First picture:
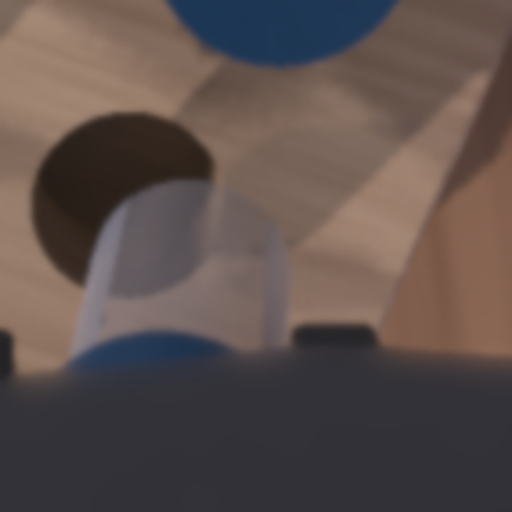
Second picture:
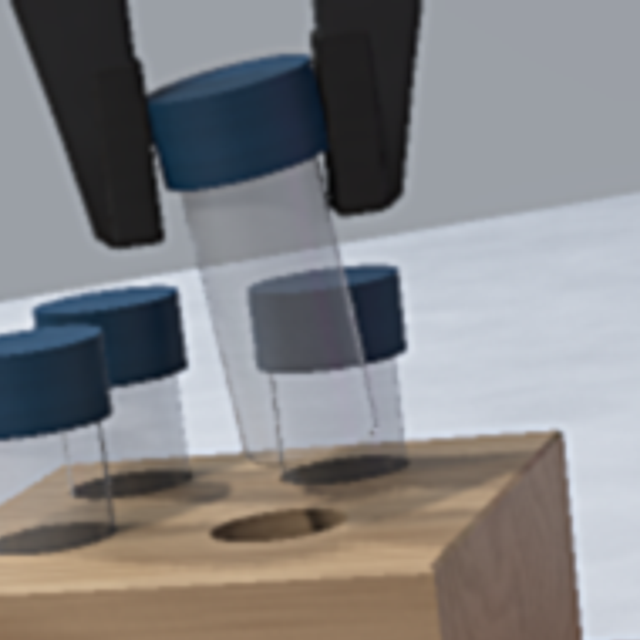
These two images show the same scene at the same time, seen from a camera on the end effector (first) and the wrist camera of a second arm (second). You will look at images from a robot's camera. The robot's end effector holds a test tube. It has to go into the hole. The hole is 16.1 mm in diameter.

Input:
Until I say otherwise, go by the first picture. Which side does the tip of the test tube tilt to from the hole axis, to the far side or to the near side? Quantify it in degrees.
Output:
3 deg to the near side
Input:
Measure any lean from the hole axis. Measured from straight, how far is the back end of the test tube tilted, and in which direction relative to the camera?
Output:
3°, away from the camera
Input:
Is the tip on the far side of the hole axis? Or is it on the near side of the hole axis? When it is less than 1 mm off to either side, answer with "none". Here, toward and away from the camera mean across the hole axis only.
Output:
Far side
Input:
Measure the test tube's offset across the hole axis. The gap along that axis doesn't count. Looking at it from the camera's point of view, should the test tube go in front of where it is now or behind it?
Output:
front
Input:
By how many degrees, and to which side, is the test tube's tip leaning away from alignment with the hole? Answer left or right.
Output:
7 degrees, right
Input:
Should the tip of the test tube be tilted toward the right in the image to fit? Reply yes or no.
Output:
no
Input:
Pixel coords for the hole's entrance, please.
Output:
x=128, y=206
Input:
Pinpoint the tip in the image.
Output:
x=191, y=267
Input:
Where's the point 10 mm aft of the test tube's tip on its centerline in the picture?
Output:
x=184, y=319
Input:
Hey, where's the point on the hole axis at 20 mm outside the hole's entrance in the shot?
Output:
x=136, y=286
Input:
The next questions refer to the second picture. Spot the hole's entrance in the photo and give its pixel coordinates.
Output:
x=278, y=525
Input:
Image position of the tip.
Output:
x=312, y=445
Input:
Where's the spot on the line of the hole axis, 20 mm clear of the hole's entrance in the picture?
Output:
x=257, y=352
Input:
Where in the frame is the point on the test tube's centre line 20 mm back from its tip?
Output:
x=272, y=274
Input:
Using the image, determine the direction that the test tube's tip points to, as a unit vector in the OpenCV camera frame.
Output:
[0.25, 0.90, 0.35]
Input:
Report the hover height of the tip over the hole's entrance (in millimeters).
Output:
9.1
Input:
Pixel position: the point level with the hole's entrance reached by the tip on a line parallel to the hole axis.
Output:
x=321, y=523
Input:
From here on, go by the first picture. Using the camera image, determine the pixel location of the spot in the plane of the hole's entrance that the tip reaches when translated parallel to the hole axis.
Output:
x=185, y=232
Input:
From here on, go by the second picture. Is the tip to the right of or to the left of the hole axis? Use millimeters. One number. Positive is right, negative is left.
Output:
4.8
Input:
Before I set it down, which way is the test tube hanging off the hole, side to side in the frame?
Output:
Right
